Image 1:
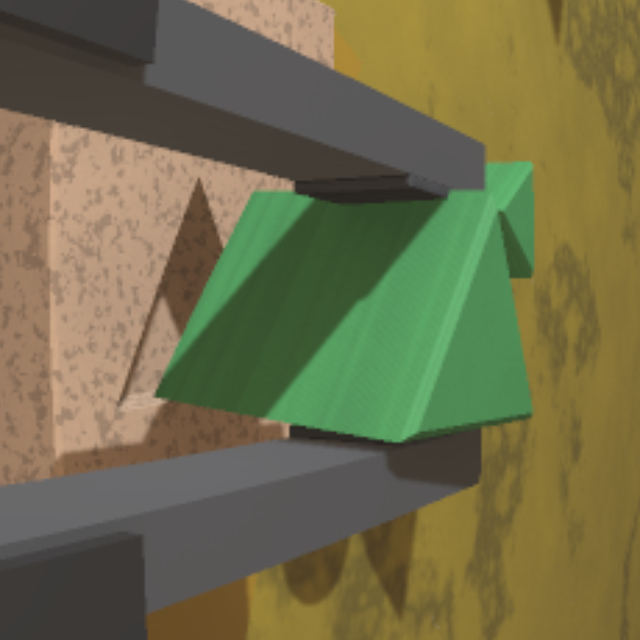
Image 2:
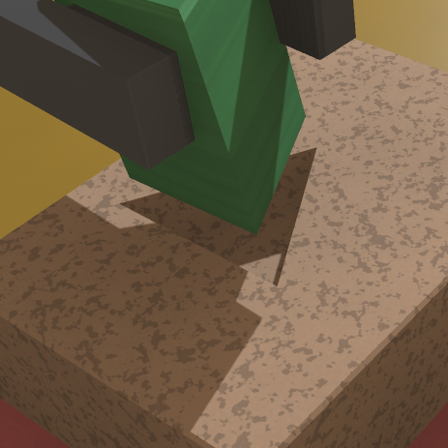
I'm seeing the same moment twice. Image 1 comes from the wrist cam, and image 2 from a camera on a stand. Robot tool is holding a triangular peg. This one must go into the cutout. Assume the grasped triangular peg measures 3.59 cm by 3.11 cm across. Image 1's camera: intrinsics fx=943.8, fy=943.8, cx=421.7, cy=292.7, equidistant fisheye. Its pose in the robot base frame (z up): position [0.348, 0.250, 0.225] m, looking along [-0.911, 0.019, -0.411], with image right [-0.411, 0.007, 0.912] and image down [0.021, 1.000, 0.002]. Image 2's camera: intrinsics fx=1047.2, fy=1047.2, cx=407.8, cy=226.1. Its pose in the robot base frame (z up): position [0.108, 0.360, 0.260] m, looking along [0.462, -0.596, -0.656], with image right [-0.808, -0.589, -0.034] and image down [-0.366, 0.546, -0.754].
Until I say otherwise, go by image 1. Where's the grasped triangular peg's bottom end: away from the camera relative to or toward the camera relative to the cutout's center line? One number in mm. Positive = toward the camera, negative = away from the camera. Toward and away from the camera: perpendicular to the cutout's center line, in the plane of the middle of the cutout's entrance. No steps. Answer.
0.1
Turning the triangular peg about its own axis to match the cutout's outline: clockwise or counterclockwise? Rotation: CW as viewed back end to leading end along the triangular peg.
counterclockwise
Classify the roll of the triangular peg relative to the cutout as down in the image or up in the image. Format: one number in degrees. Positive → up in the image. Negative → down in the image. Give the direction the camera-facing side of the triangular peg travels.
3
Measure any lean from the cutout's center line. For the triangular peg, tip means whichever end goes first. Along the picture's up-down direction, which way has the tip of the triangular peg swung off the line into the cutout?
Upward
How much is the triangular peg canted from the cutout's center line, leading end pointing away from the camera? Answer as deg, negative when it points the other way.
7
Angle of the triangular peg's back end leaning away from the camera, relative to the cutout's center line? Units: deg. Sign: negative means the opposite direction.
-7
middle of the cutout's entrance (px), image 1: (199, 323)
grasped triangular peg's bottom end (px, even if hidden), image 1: (237, 324)
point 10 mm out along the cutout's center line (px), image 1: (251, 324)
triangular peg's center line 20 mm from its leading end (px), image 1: (340, 335)
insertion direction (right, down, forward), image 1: [-0.91, 0.00, 0.41]
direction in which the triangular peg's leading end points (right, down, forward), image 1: [-0.85, -0.06, 0.52]
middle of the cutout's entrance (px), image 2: (238, 208)
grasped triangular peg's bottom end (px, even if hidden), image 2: (232, 178)
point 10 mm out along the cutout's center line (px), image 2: (230, 167)
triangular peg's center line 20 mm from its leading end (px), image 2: (200, 88)
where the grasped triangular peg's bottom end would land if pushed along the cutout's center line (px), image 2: (237, 208)
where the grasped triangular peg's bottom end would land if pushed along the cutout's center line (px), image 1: (199, 323)
